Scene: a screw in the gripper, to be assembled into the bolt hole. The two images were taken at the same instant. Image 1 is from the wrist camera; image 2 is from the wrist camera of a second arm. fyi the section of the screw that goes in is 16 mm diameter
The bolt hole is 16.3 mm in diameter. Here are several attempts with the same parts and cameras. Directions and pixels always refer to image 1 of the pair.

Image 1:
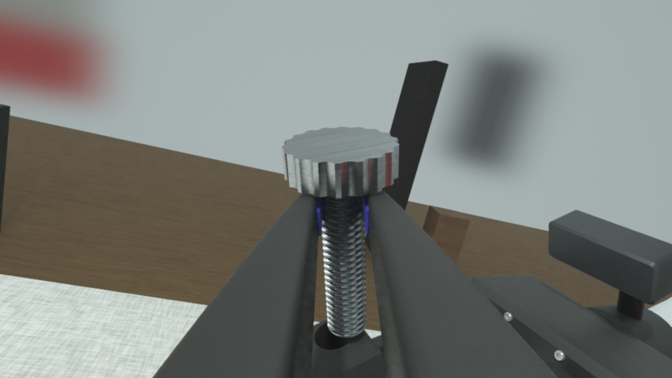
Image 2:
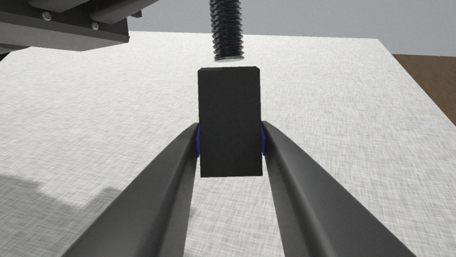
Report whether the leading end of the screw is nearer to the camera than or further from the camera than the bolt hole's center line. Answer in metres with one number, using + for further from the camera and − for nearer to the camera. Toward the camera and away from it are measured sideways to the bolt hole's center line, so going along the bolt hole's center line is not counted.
-0.0009

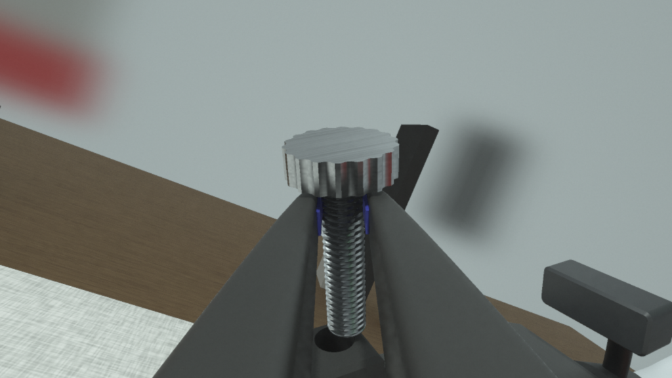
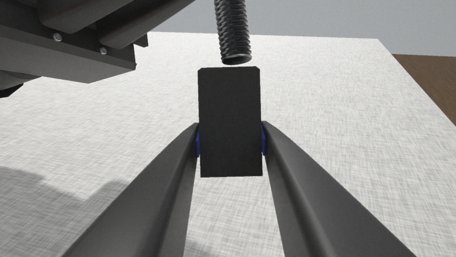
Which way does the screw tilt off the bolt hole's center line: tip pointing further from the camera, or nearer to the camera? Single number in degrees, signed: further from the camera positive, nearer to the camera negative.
7
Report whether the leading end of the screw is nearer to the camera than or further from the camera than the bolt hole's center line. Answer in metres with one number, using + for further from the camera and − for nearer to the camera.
0.0035
